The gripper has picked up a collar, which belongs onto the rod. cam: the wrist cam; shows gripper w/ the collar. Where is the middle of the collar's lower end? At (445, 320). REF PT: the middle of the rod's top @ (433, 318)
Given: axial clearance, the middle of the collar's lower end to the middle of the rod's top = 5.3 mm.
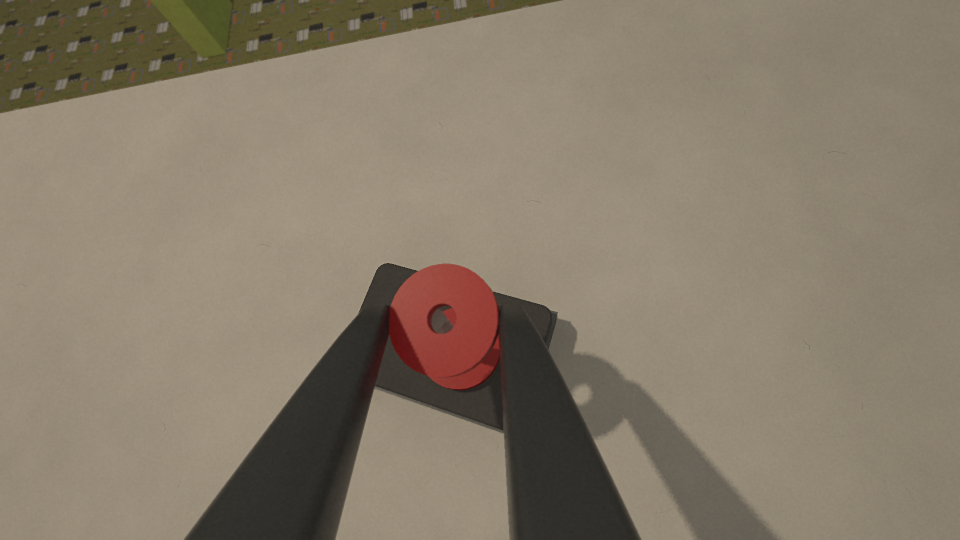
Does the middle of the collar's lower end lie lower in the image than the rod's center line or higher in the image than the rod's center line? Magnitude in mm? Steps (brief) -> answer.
Bottom at (445, 320), rod at (433, 318)
Gap along the axis ≈ 5.3 mm
Pushed straight on, it lands at (449, 324)
Its miss has a component of 6.5 px toward the bottom of the picture
Scale that way ≈ 2.97 px/mm
Offset = 6.5 / 2.97 = 2.2 mm
Answer: Lower, 2.2 mm
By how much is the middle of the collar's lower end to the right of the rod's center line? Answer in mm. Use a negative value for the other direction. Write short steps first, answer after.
Bottom at (445, 320), rod at (433, 318)
Gap along the axis ≈ 5.3 mm
Pushed straight on, it lands at (449, 324)
Its miss has a component of 15.5 px to the right
Scale that way ≈ 2.99 px/mm
Offset = 15.5 / 2.99 = 5.2 mm
Answer: 5.2
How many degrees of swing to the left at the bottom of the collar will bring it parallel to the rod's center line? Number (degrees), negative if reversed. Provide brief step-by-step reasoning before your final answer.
Bottom at (445, 320)
10 mm back along its center line: (435, 315)
If it were straight, that would be at (438, 312)
The difference has a component of 2.7 px to the left
At about 3.32 px/mm, that's 2.7 / 3.32 = 0.8 mm
Its upper end leans asin(0.8 / 10) = 5° that way, so its bottom points to the right
Answer: 5
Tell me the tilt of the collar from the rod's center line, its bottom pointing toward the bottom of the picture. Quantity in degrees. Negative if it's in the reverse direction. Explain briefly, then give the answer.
Bottom at (445, 320)
10 mm back along its center line: (435, 315)
If it were straight, that would be at (438, 312)
The difference has a component of 3.6 px toward the bottom of the picture
At about 3.28 px/mm, that's 3.6 / 3.28 = 1.1 mm
Its upper end leans asin(1.1 / 10) = 6° that way, so its bottom points toward the top of the picture
Answer: -6
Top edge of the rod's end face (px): (434, 308)
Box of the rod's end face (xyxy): [422, 308, 444, 329]
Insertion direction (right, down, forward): [0.14, 0.35, 0.93]
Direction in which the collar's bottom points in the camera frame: [0.22, 0.24, 0.95]
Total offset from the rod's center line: 5.6 mm
